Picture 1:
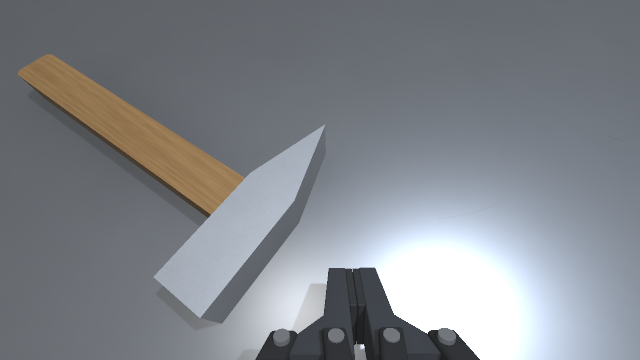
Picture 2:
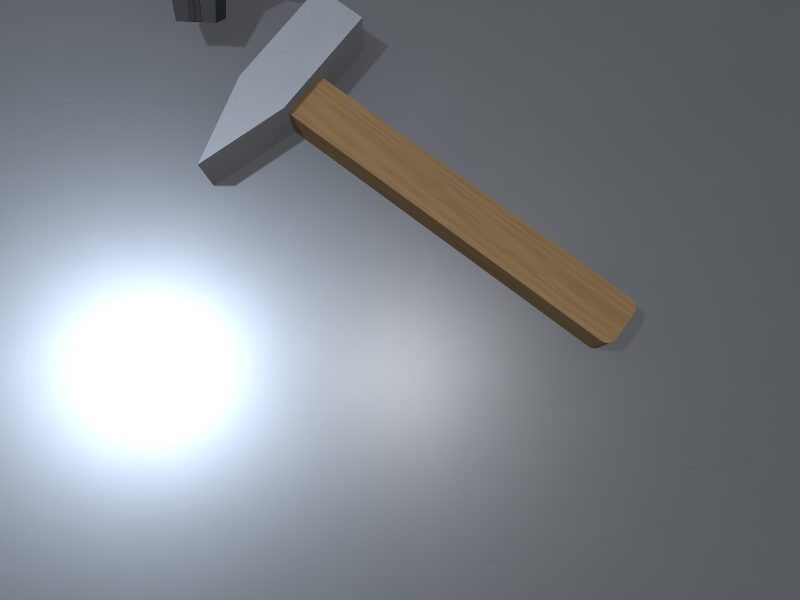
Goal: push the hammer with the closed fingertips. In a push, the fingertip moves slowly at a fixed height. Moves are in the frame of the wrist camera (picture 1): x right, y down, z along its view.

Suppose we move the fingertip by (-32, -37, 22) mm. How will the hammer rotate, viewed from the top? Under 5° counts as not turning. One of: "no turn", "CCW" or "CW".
CCW

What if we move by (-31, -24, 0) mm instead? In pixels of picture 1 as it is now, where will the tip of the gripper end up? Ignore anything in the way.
(274, 224)

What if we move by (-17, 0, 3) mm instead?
(309, 283)
